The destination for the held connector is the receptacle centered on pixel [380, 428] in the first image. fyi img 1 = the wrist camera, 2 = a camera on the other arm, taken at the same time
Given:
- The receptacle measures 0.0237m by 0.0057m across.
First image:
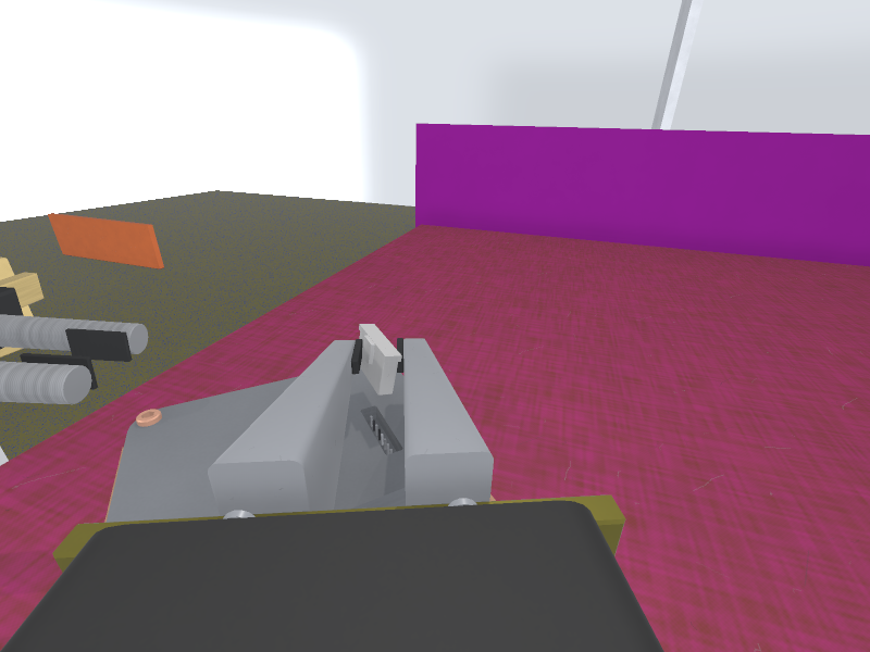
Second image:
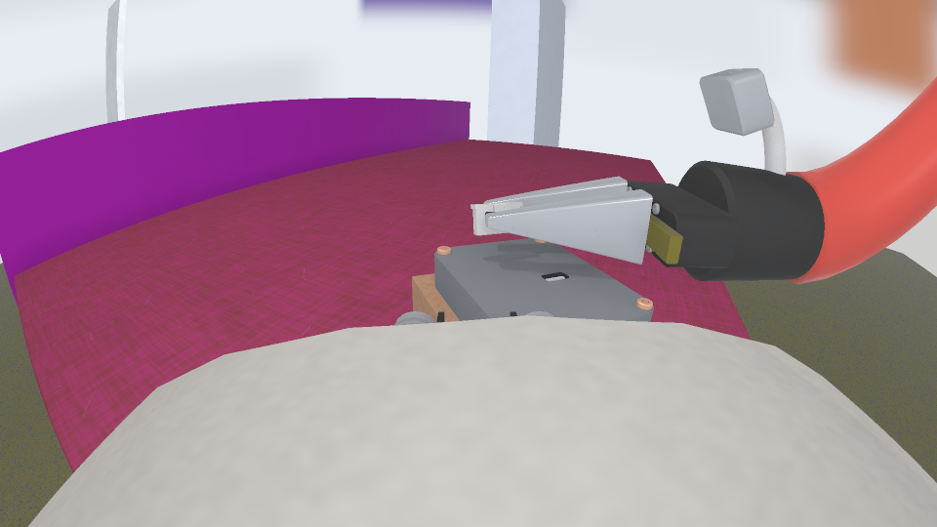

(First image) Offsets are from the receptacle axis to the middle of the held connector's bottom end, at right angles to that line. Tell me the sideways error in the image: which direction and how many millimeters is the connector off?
Left, 1.7 mm
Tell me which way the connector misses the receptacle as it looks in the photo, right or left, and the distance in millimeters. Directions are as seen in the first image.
Left, 1.7 millimeters
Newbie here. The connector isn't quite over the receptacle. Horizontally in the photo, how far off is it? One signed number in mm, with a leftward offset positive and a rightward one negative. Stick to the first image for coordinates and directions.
+1.7 mm
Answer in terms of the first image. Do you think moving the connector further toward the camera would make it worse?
No
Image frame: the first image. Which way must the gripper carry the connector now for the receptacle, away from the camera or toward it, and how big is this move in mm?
Toward the camera, 13.4 mm.
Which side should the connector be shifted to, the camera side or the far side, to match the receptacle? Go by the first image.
The camera side, 13.4 mm.
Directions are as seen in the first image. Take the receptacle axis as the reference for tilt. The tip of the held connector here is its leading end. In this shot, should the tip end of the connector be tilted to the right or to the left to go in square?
It should be tilted to the right.
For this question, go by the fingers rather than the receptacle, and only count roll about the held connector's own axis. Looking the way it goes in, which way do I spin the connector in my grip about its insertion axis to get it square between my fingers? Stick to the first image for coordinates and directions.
Clockwise
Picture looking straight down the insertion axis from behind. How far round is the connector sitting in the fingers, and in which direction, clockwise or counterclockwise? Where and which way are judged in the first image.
24° counterclockwise
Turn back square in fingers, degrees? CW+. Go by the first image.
+24°
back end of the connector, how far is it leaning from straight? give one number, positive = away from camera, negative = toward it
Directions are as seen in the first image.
+4°
